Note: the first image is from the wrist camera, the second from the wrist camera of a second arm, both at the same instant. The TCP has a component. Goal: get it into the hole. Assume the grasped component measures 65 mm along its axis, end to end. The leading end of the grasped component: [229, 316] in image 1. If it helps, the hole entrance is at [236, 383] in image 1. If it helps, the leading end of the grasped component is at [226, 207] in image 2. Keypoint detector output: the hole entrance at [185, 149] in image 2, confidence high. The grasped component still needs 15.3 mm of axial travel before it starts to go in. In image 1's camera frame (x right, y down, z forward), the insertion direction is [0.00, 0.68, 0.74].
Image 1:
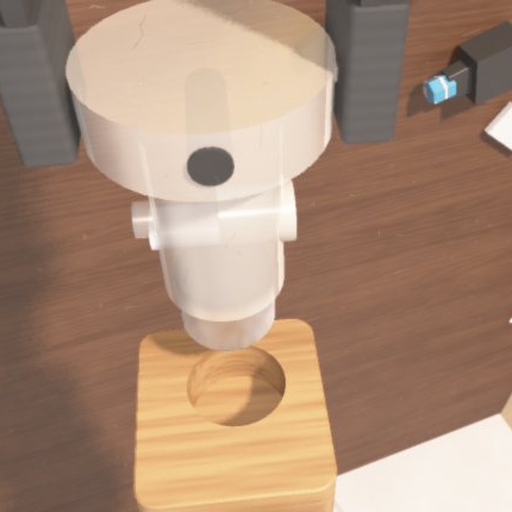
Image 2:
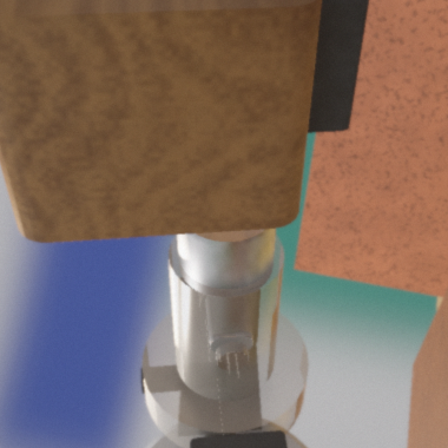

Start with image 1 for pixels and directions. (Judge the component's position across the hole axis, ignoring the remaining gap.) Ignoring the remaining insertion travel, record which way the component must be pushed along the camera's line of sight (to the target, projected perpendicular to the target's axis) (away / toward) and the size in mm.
Toward, 7.9 mm
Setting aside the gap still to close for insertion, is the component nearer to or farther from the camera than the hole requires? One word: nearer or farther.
farther
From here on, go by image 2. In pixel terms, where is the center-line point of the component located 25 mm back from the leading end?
[226, 288]
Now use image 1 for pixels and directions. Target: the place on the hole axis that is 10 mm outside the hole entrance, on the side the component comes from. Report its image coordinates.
[233, 358]
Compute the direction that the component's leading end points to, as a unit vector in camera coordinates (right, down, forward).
[0.00, 0.68, 0.74]
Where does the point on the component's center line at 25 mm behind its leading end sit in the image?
[220, 236]
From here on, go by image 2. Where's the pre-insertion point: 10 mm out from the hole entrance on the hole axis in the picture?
[187, 189]
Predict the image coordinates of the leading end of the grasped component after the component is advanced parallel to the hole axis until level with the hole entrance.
[227, 148]
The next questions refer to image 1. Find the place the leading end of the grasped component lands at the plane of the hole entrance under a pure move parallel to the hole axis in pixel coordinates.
[233, 356]
